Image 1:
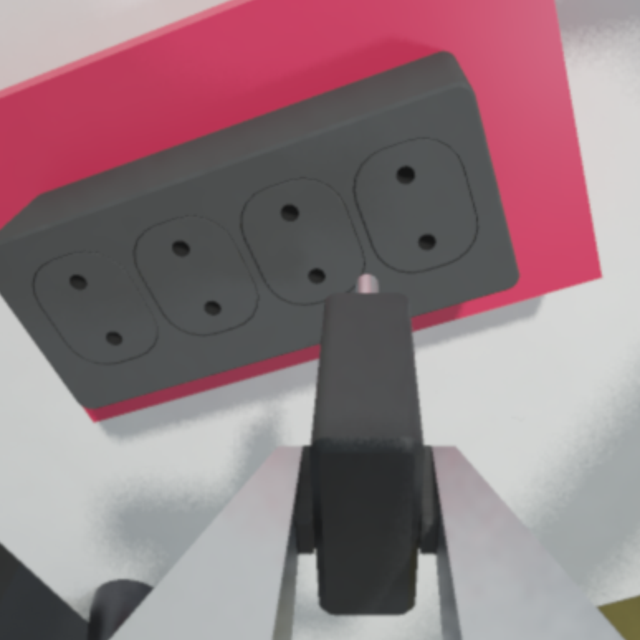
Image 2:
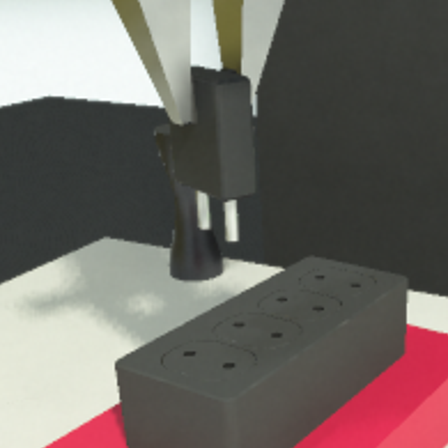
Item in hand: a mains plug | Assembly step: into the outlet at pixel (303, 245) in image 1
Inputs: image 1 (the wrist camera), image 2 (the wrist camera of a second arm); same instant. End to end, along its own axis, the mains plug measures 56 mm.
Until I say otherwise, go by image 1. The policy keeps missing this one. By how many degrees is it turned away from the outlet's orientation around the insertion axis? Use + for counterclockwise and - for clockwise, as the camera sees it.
-19°
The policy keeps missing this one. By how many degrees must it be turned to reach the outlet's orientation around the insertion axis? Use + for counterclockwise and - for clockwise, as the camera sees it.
19°
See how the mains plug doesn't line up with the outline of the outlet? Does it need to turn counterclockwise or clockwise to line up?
counterclockwise
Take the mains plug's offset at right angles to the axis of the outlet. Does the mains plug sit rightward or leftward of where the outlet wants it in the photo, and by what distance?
Rightward, 16 mm
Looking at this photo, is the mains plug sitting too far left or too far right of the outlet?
It's sitting too far right.
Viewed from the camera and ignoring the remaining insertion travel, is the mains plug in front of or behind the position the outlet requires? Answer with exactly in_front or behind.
in_front
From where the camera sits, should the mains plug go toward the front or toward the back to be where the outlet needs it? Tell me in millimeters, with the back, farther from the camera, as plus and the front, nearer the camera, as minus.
+5 mm
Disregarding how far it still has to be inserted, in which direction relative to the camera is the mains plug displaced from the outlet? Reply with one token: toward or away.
toward
